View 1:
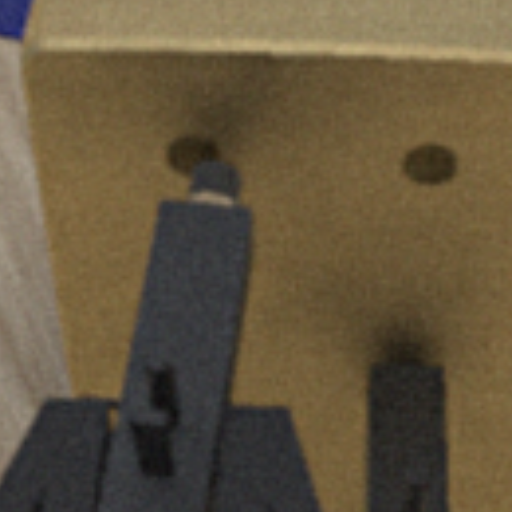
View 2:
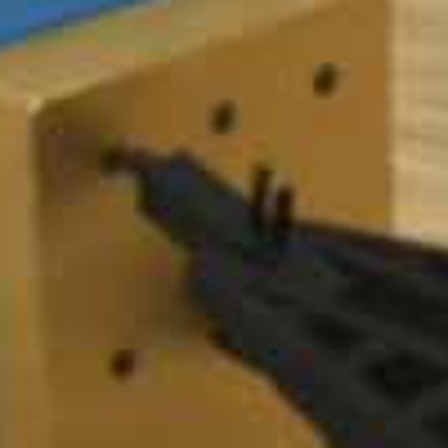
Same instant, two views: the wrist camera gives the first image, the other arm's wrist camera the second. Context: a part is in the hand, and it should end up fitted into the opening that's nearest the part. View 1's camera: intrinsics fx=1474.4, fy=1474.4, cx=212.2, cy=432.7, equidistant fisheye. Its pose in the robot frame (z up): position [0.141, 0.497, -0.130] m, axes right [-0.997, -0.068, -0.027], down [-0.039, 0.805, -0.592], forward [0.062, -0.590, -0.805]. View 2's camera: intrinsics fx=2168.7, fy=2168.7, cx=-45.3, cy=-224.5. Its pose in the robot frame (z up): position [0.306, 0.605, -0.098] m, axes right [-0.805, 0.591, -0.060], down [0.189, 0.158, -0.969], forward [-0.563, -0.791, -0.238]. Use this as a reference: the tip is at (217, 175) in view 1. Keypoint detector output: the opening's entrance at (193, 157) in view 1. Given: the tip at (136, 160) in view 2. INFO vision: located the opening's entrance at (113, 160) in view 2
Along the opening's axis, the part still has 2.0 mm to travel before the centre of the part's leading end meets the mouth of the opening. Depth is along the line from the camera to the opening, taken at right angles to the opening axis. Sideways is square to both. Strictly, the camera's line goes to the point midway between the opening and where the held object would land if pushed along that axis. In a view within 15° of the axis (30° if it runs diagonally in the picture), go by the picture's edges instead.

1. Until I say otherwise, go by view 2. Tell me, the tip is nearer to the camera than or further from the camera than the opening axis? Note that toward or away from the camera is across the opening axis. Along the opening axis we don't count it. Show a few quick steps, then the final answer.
View 2: tip at (136, 160), opening at (113, 160)
View 1: tip at (217, 175), opening at (193, 157)
Let g be the gap along the axis, d the offset away from view 2's camera, and s the offset downward in view 2
s ≈ -1.1 mm
In view 2 it looks 2.6 mm out along the axis: 0.71 g + 0.71 d = 2.6
In view 1 it looks 2.0 mm across the axis (right is positive): 0.88 d - 0.47 s = 2.0
Solving: g = 2.0 mm, d = 1.7 mm
=> Further
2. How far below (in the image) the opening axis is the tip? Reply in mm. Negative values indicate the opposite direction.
-1.1
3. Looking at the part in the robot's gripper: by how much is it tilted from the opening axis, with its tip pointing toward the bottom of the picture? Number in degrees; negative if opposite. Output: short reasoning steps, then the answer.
Tip at (136, 160)
20 mm back along its center line: (239, 243)
If it were straight, that would be at (251, 212)
The difference has a component of 33.4 px toward the bottom of the picture
At about 8.79 px/mm, that's 33.4 / 8.79 = 3.8 mm
Its rear end leans asin(3.8 / 20) = 11° that way, so its tip points toward the top of the picture
=> -11
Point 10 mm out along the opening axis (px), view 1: (183, 250)
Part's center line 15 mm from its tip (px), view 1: (187, 344)
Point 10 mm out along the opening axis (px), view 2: (168, 185)
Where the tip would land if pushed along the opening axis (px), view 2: (125, 155)
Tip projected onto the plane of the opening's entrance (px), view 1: (219, 157)
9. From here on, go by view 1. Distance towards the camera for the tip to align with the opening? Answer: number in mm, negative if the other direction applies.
-0.2
